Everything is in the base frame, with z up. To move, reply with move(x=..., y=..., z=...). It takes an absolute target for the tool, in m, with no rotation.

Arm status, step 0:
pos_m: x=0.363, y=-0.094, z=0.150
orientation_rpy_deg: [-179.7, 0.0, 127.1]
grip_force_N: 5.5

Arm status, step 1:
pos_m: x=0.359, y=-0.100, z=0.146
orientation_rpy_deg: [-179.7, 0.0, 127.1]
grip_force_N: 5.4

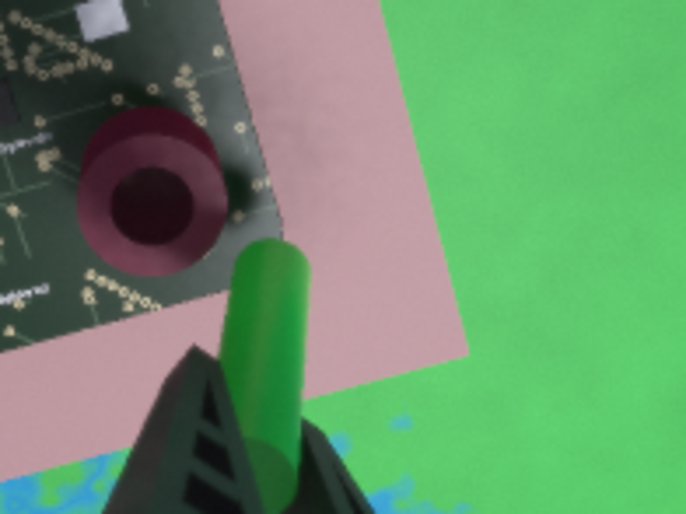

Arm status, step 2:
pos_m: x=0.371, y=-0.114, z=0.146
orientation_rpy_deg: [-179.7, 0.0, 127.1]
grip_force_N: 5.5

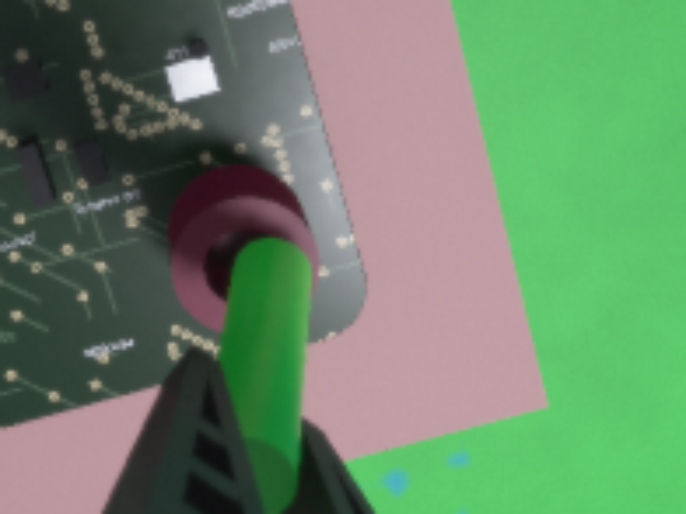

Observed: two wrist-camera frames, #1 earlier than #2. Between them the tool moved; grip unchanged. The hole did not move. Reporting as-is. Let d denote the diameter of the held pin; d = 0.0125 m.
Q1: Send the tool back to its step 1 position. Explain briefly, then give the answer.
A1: Now at x=0.371, y=-0.114, z=0.146
Move by x=-0.012, y=0.014, z=0.000
x: 0.371 - 0.012 = 0.359
y: -0.114 + 0.014 = -0.100
z: 0.146 + 0.000 = 0.146
Answer: move(x=0.359, y=-0.100, z=0.146)

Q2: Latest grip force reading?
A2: 5.5 N

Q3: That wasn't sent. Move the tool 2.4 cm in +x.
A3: move(x=0.395, y=-0.114, z=0.146)
